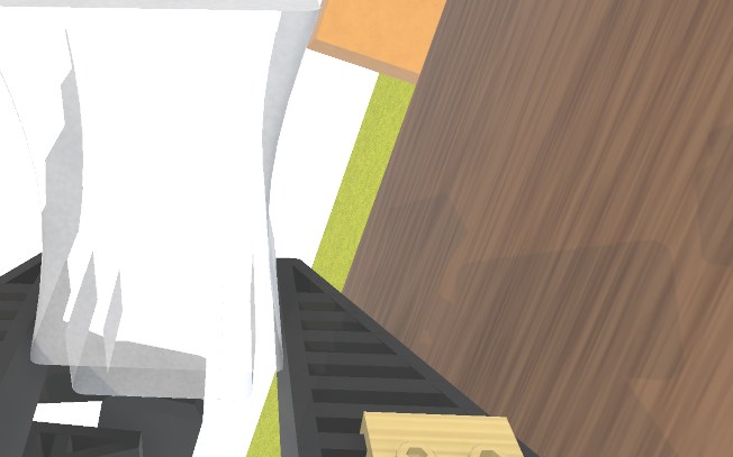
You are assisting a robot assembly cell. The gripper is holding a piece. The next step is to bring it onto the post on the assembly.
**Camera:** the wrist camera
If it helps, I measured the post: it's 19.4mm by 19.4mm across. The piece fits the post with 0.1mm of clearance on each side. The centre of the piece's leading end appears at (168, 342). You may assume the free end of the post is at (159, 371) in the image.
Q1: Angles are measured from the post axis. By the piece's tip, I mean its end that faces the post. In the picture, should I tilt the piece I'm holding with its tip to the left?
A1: Yes
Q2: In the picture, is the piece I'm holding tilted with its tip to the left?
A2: No
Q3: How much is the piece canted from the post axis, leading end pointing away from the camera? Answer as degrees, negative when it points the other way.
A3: 1.5
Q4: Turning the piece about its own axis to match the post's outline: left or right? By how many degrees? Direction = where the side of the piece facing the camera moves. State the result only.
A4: 0.0°
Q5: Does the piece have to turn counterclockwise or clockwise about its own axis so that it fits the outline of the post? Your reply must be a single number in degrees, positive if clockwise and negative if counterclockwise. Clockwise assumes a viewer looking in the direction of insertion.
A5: 0.0
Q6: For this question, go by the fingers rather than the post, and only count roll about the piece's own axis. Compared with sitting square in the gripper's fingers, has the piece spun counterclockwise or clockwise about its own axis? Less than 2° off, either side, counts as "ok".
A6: ok
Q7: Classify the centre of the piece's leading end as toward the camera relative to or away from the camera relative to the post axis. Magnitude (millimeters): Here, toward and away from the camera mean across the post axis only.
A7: toward, 4 mm
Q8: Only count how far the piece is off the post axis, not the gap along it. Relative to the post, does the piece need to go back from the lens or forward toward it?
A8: Back from the lens, 4 mm.
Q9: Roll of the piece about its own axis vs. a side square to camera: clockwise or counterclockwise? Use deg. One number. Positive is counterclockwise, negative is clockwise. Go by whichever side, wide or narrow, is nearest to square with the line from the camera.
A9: -5.6
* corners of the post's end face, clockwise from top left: (126, 340), (198, 355), (195, 404), (115, 389)
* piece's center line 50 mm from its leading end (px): (161, 65)
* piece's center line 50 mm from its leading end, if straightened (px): (232, 73)
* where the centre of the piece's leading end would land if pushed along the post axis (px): (158, 385)
